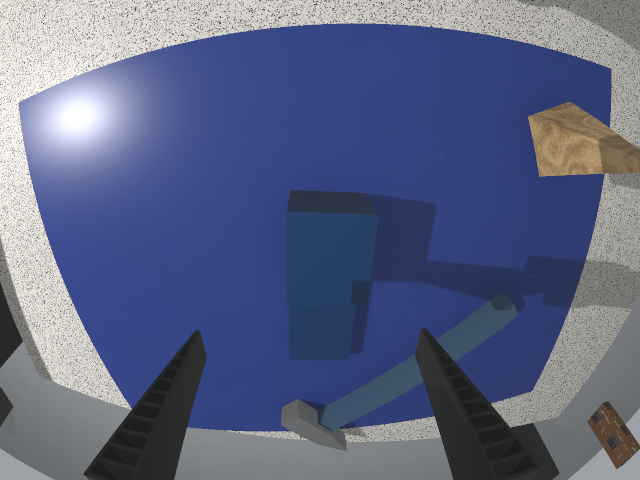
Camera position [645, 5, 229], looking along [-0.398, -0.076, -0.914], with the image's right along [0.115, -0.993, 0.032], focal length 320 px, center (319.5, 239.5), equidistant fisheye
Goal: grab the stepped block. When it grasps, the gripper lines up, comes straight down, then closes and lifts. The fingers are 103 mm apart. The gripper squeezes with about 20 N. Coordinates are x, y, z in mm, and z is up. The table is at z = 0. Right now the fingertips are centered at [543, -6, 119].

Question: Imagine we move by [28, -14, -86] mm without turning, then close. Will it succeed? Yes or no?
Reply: Yes

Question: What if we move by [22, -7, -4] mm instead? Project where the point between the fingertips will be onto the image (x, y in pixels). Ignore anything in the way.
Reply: [331, 304]

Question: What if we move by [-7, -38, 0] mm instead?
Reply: [385, 360]

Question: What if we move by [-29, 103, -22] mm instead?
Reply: [137, 335]

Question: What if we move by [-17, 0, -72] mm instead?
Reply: [307, 293]
